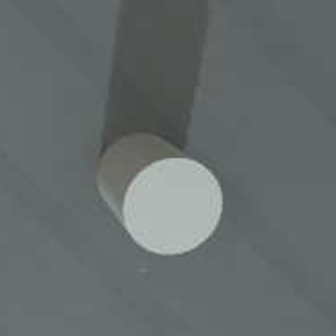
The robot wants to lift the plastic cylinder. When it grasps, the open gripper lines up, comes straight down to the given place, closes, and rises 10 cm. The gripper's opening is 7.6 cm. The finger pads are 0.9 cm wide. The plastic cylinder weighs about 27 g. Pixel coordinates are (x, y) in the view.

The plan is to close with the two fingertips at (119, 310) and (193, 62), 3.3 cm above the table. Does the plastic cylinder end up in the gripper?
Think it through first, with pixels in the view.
Way in: clear.
The fingers overlap it by 1.9 cm from their tips.
Width at the pads: 2.6 cm
Once gripped, the pads press on it head-on.
Weight: about 27 g
Center of mass: (154, 189), 0.1 cm horizontally from the middle of where it's gripped
The pads can hold that.
Answer: Yes
